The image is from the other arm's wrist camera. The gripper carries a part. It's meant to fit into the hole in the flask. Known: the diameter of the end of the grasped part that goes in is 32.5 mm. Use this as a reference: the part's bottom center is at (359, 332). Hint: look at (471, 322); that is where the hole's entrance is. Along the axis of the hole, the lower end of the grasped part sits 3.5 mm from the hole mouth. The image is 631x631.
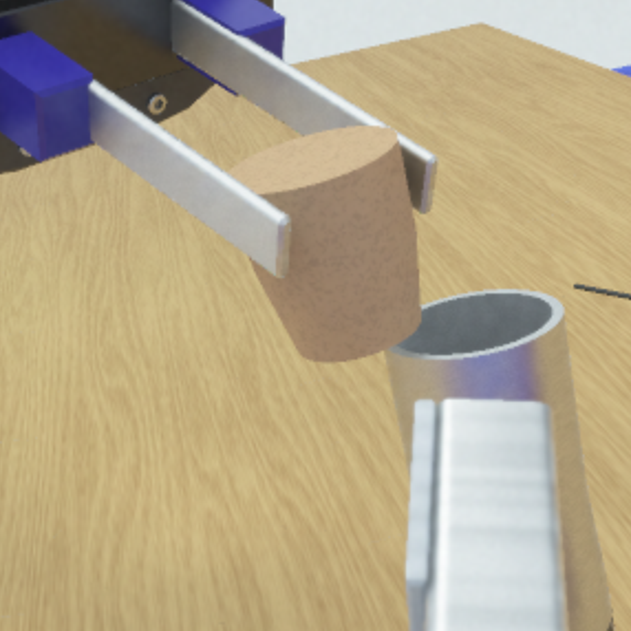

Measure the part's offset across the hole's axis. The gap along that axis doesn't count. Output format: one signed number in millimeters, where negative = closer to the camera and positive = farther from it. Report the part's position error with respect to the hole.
-3.0
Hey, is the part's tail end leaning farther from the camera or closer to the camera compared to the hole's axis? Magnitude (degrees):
3.0° closer
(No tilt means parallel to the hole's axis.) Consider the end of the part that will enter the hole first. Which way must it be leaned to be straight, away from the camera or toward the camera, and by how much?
Toward the camera, 3.0°
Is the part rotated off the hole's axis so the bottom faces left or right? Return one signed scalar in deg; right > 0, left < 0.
3.9
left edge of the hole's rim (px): (392, 337)
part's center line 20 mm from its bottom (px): (332, 239)
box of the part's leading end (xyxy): [297, 304, 420, 362]
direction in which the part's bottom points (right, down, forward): [0.23, 0.84, 0.50]
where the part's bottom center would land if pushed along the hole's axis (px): (362, 348)
